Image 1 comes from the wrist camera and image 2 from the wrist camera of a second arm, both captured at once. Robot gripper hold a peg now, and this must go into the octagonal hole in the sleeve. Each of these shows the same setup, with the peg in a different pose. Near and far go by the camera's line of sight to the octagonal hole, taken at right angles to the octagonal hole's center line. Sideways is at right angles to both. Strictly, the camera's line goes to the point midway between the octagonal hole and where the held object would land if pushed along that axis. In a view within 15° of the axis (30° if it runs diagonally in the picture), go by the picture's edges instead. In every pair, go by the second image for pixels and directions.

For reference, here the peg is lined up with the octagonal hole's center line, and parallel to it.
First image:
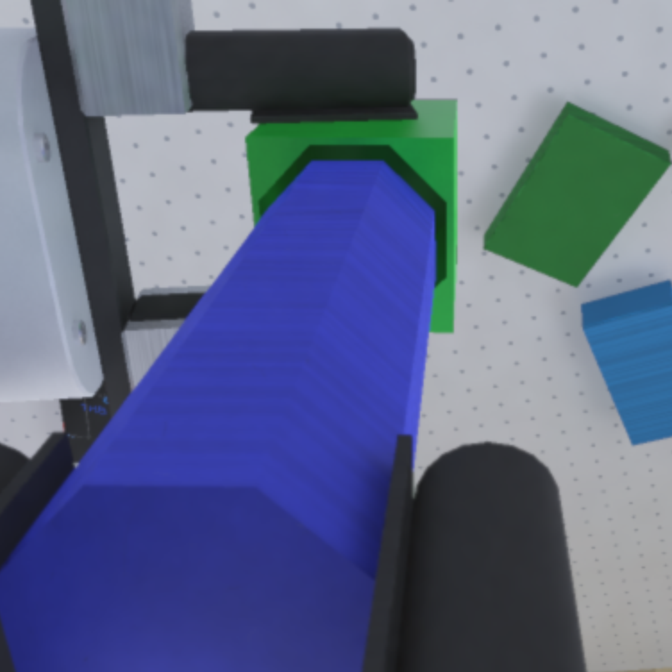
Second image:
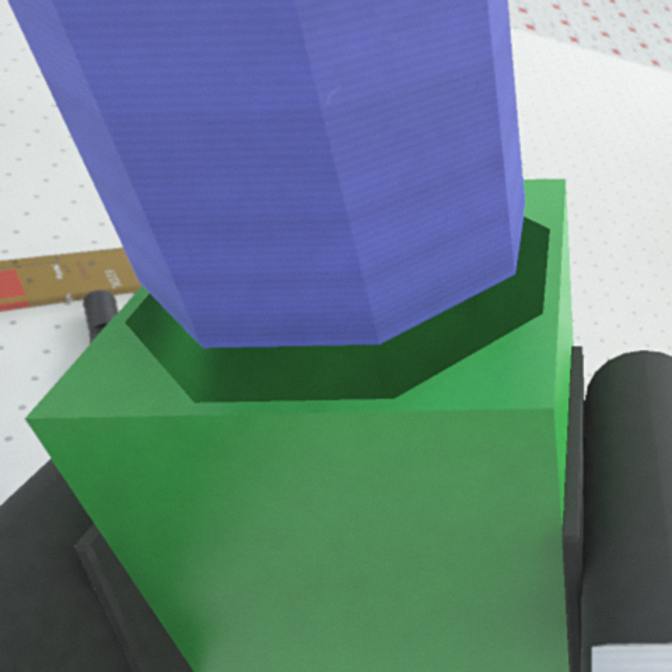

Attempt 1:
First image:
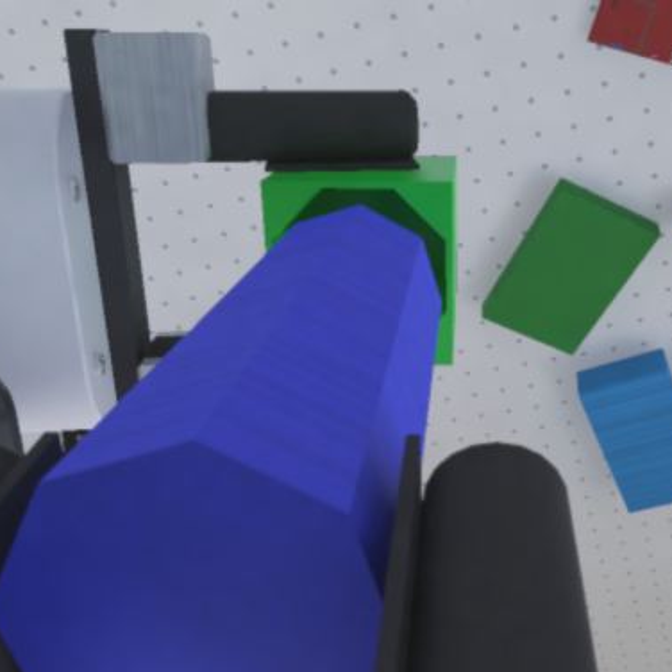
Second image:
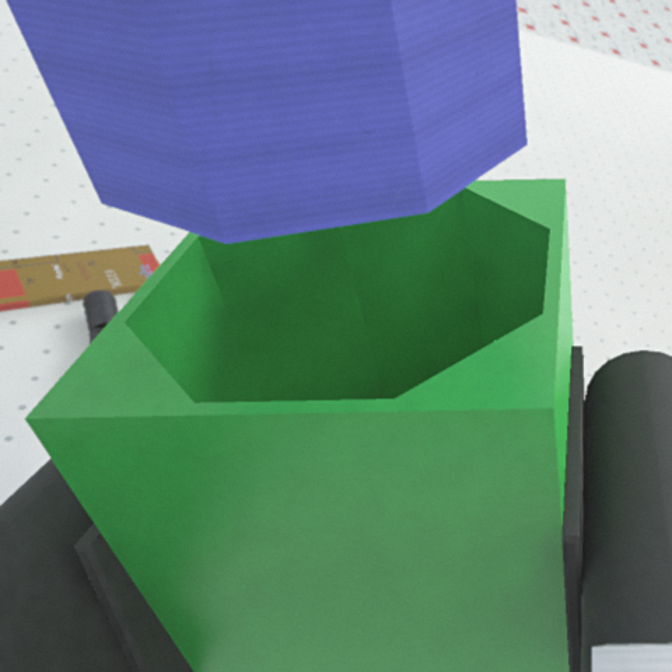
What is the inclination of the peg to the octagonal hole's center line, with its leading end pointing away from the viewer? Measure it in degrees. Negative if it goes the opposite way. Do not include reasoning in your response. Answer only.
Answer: 0.0
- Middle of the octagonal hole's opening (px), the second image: (355, 271)
